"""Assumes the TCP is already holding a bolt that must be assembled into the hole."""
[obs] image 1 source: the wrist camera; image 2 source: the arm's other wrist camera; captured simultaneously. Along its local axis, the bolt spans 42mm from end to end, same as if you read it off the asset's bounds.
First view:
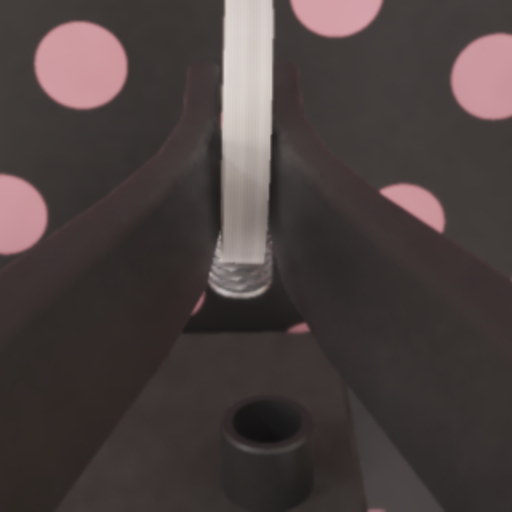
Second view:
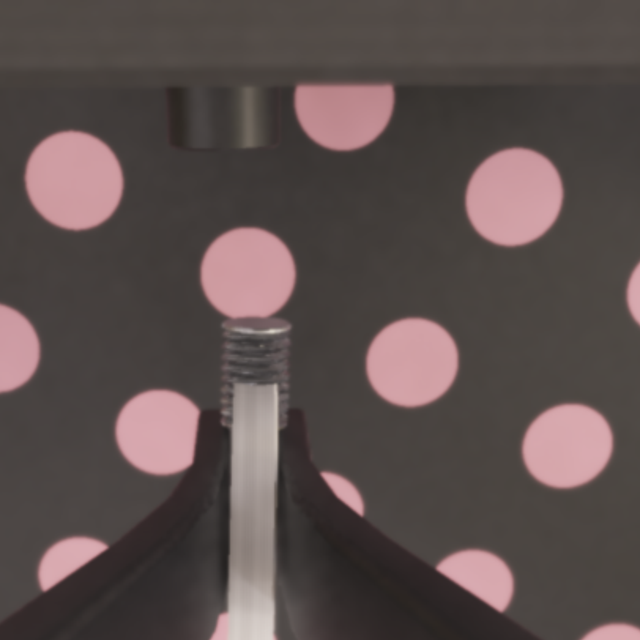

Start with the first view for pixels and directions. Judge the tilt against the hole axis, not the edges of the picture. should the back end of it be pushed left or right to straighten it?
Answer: left
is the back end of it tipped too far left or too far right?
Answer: right
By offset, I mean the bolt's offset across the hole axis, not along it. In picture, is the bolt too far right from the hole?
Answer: No
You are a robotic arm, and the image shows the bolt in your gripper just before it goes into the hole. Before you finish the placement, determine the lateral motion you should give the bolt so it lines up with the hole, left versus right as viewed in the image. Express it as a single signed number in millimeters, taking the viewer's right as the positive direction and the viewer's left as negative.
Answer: +3.3 mm
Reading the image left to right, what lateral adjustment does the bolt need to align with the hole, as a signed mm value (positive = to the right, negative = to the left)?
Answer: +3.3 mm
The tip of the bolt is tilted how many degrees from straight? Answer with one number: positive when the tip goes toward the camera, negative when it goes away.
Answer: -4°
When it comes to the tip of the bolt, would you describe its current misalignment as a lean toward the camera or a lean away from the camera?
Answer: Away
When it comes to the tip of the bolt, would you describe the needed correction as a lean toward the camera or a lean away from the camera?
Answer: Toward
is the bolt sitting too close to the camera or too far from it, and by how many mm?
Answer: too far from the camera, 1.4 mm
